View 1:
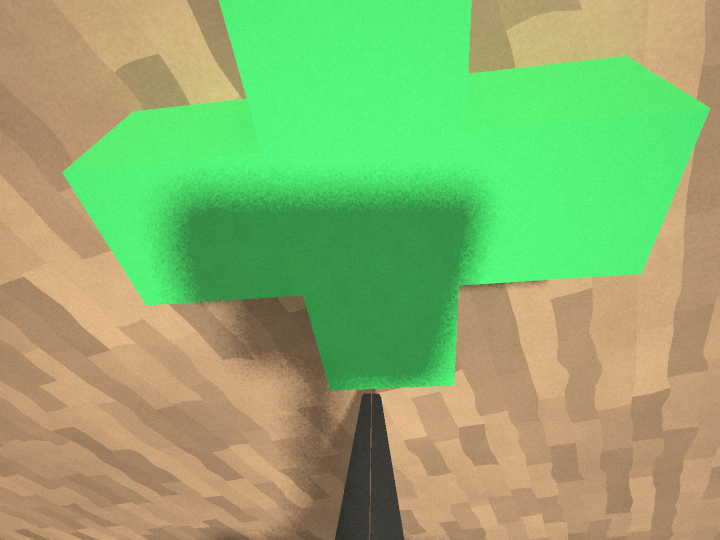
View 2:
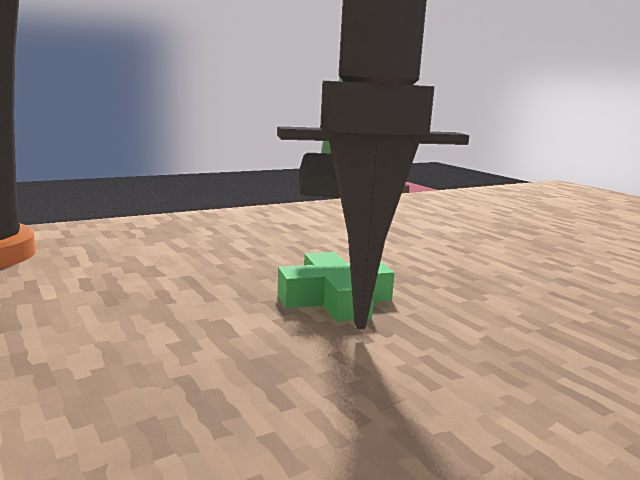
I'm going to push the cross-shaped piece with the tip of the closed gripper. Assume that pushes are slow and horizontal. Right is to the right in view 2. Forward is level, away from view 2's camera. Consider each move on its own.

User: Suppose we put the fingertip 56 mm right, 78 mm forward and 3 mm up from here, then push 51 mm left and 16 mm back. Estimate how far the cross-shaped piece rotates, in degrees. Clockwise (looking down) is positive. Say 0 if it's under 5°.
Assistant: 11

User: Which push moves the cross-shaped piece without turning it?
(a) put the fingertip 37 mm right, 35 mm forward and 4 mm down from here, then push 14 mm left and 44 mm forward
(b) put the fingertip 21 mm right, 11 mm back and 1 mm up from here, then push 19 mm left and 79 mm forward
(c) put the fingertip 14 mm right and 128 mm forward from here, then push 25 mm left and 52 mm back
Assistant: (c)

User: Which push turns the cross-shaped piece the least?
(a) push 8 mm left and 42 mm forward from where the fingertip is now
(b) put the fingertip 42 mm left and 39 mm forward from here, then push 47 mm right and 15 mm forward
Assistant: (a)
